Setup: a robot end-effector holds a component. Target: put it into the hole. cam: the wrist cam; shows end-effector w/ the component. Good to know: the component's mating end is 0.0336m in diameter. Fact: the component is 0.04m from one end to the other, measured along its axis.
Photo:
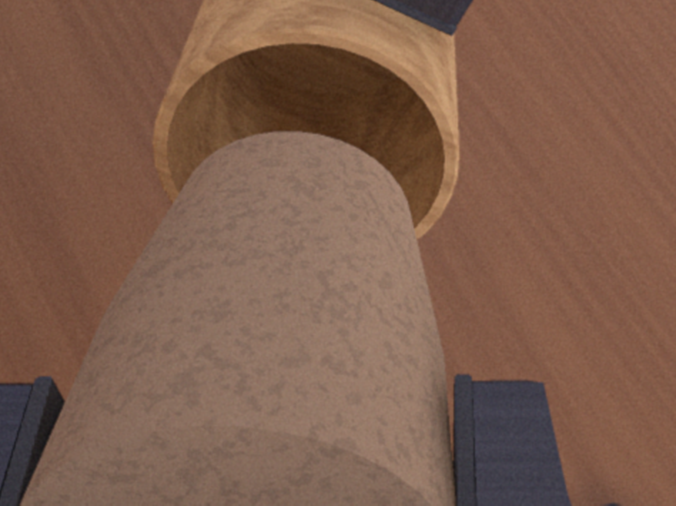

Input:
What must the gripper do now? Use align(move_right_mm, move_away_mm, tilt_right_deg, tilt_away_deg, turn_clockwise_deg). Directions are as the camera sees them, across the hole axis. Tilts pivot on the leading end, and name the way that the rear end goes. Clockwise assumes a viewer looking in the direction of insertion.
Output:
align(0.0, 0.0, 0, -1, 0)
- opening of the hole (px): (306, 161)
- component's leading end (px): (295, 225)
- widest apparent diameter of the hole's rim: 278 px
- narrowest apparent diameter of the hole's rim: 220 px
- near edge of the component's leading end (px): (311, 133)
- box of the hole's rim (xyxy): [167, 43, 443, 264]
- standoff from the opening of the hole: 12 mm
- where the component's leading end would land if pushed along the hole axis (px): (306, 161)
